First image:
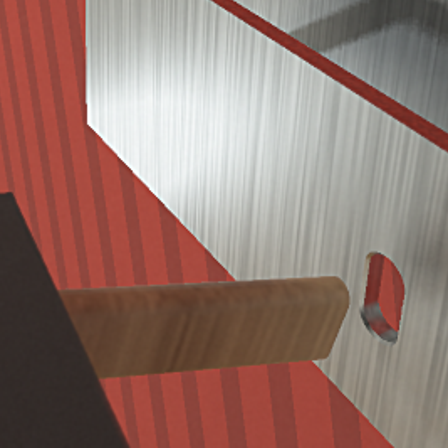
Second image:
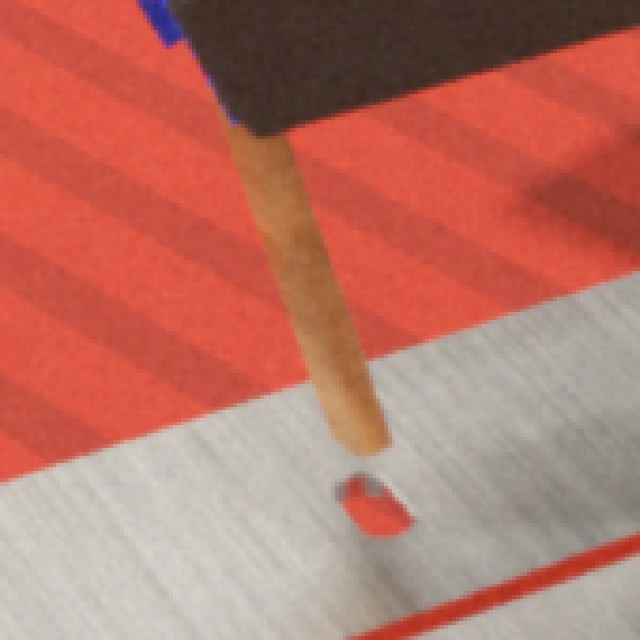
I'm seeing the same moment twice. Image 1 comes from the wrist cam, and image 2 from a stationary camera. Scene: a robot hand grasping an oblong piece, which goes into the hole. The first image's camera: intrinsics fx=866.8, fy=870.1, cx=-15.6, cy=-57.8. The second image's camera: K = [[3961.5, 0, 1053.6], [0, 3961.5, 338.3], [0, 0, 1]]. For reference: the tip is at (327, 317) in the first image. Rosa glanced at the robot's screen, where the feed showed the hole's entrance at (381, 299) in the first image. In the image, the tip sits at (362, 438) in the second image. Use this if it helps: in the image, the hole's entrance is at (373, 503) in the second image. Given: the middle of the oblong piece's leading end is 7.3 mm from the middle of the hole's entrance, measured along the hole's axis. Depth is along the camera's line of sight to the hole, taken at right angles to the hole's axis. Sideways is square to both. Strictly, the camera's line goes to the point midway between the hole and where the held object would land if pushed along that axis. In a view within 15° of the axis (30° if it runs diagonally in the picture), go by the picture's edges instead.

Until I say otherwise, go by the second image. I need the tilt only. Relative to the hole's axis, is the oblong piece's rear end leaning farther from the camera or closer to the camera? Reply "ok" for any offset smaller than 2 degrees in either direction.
Farther
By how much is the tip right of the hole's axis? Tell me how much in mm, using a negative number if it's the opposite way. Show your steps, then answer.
Tip at (362, 438), hole at (373, 503)
Gap along the axis ≈ 7.3 mm
Pushed straight in, it lands at (370, 502)
Its miss has a component of 3.5 px left
Scale that way ≈ 10.8 px/mm
Offset = 3.5 / 10.8 = 0.3 mm
Answer: -0.3
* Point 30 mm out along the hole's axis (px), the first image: (147, 399)
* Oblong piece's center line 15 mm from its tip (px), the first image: (208, 326)
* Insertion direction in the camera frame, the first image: [0.92, -0.19, 0.33]
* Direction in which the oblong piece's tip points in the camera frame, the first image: [0.94, 0.08, 0.32]
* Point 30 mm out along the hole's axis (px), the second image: (340, 231)
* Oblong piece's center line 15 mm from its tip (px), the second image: (311, 294)
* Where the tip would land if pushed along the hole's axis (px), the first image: (379, 295)
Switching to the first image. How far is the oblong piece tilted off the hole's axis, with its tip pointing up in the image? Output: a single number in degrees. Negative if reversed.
-14
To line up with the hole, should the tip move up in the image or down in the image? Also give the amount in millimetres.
0.4 mm down
